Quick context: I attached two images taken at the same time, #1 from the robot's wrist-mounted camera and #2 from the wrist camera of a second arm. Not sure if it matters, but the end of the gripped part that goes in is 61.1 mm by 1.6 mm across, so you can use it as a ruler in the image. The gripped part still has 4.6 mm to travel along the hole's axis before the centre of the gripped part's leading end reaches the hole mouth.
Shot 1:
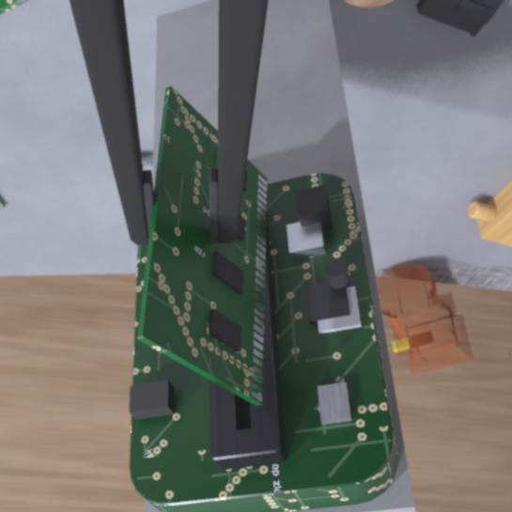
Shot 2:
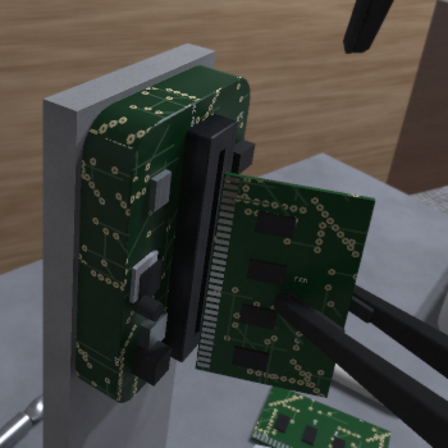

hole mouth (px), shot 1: [237, 307]
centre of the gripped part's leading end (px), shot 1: [262, 283]
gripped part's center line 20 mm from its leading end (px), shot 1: [209, 242]
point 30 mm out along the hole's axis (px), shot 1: [199, 232]
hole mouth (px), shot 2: [208, 249]
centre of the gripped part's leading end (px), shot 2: [208, 276]
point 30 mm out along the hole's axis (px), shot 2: [308, 293]
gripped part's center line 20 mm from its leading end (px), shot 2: [282, 290]
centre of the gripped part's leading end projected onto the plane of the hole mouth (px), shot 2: [194, 269]
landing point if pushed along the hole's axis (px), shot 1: [267, 293]
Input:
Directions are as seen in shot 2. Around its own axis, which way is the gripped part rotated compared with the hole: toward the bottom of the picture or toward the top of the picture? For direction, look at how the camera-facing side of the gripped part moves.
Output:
up
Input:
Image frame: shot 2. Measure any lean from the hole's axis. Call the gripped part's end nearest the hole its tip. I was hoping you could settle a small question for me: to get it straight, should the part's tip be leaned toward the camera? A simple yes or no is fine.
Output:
No
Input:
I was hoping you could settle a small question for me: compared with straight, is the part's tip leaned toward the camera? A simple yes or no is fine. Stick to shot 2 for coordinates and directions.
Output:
Yes
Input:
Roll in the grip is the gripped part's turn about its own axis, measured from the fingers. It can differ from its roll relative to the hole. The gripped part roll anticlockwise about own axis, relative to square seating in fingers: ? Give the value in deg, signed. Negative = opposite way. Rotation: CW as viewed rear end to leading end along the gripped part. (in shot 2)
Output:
-5
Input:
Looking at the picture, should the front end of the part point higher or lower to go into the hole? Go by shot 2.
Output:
higher
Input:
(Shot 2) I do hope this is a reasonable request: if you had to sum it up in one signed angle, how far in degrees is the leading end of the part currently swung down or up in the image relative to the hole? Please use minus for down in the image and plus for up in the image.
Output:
-13°
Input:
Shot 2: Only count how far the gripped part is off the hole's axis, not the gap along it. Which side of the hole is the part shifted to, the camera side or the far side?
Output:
The camera side, 4 mm.
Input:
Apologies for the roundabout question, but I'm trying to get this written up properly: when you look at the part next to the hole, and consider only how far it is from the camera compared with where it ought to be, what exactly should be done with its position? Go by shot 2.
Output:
Move it farther from the camera
